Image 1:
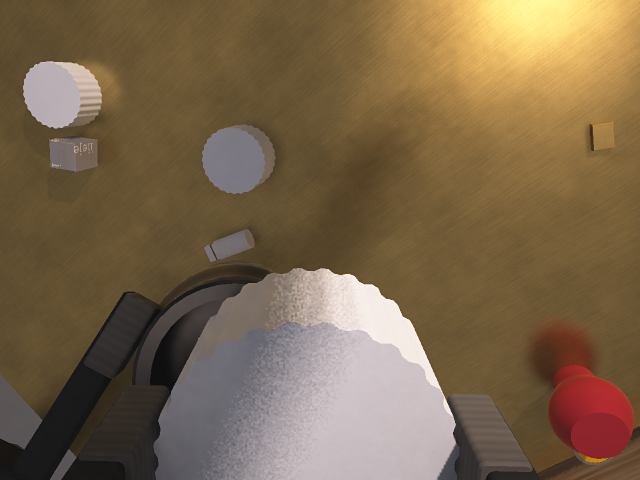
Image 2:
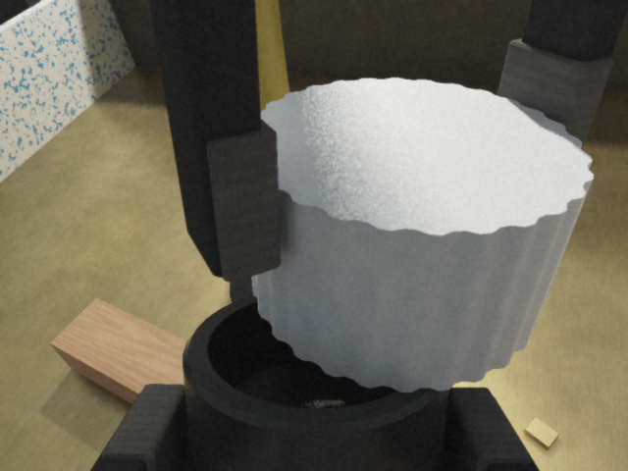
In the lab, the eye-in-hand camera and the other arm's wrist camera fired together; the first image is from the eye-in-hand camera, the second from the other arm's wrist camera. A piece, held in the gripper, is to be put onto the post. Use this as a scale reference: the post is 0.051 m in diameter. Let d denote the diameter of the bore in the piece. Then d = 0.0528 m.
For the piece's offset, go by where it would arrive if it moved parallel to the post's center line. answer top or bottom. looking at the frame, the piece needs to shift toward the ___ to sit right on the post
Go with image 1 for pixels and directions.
bottom
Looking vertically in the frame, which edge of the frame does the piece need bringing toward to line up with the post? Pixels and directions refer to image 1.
The bottom edge
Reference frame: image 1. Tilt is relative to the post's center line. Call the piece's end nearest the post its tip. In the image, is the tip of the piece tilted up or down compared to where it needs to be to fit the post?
up
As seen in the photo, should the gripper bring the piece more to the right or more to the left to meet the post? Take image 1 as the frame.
It should bring it more to the left.
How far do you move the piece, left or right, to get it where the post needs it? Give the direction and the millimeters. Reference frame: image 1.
19 mm left
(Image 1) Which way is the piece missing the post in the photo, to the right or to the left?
It's missing it to the right.
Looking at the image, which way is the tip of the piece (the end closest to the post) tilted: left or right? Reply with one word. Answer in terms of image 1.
right
